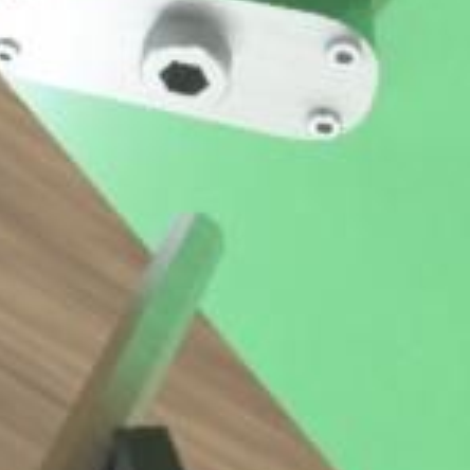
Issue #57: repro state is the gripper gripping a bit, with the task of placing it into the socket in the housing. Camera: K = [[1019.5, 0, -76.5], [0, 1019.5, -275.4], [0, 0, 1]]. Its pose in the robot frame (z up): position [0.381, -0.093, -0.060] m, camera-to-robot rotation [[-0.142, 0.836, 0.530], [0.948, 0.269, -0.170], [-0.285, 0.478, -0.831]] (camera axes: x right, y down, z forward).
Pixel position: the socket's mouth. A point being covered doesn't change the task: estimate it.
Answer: [183, 79]
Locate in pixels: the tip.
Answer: [202, 227]
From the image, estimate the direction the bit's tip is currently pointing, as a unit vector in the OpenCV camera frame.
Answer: [0.58, -0.41, 0.70]
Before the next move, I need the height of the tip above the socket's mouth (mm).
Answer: 21.5 mm
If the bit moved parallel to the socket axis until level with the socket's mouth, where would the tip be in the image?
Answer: [211, 97]
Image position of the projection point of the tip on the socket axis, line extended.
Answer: [171, 207]
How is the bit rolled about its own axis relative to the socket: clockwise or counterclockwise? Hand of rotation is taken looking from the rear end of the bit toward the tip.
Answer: Clockwise
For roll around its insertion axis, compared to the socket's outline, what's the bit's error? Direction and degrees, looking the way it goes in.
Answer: Clockwise 15°
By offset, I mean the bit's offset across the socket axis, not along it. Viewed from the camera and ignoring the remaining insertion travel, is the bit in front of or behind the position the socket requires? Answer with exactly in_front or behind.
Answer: behind
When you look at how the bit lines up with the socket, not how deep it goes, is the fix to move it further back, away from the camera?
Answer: No
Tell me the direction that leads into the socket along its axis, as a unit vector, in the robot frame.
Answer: [0.00, 0.00, -1.00]
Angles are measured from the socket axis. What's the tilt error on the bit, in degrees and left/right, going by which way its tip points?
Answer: 19° right
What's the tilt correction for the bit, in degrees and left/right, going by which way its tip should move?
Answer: 19° left
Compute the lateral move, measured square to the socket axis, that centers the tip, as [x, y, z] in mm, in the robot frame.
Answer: [-1.8, -4.6, 0.0]
